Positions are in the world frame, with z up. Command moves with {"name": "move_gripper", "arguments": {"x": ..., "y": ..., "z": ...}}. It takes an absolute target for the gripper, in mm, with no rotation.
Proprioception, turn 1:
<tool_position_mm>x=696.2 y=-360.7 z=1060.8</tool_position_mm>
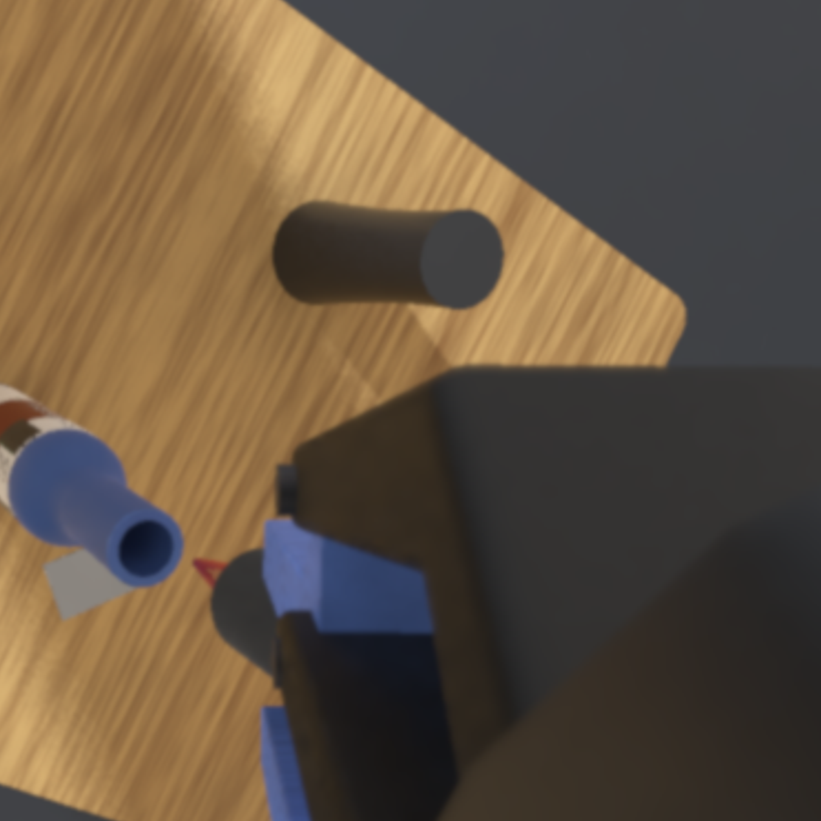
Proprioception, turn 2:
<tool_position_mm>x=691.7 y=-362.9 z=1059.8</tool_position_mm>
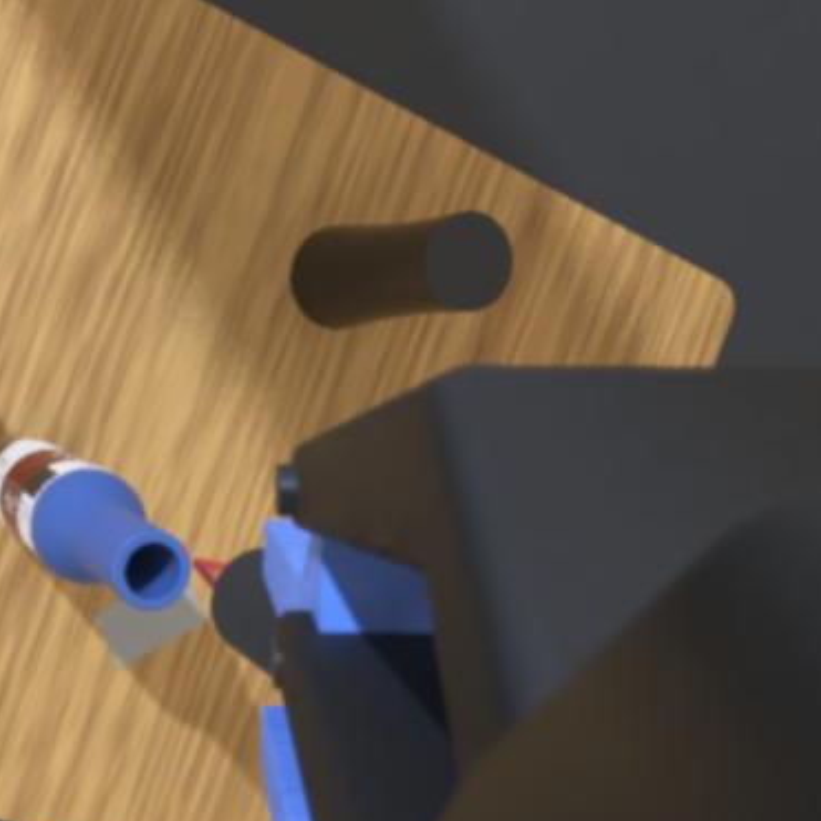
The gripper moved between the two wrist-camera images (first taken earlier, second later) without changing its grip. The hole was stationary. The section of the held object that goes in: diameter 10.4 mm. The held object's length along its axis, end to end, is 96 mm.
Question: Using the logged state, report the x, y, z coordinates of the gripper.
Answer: x=691.7 y=-362.9 z=1059.8

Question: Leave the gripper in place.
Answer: {"name": "move_gripper", "arguments": {"x": 691.7, "y": -362.9, "z": 1059.8}}

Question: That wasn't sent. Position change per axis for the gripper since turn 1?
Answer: x=-4.5 y=-2.2 z=-1.0
